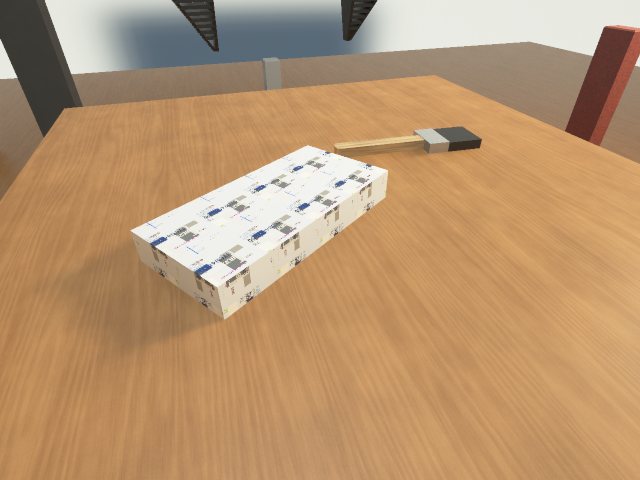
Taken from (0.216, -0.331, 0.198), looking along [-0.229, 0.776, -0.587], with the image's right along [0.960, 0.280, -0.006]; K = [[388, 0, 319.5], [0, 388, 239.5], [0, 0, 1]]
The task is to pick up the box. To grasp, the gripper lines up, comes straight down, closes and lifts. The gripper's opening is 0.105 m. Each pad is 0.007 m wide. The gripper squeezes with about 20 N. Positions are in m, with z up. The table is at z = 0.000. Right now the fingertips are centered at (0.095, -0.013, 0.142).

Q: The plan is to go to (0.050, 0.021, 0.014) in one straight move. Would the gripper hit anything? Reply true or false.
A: true
